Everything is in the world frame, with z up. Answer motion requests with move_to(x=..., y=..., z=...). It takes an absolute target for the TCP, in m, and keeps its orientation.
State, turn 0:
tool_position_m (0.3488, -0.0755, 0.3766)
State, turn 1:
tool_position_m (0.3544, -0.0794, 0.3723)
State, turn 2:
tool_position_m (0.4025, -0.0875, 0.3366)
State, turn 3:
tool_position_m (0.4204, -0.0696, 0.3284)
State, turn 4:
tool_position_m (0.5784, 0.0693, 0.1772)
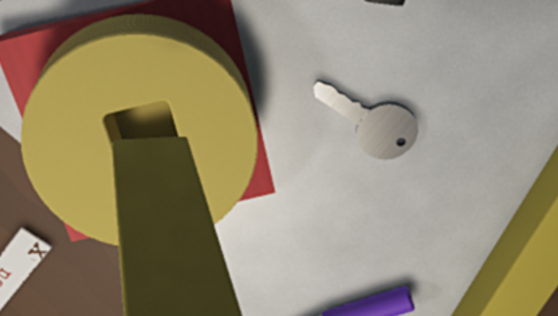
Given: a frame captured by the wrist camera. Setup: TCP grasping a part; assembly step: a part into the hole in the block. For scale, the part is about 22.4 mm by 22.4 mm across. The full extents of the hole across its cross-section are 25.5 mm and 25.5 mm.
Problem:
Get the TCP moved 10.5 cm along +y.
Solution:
move_to(x=0.5784, y=0.1743, z=0.1772)
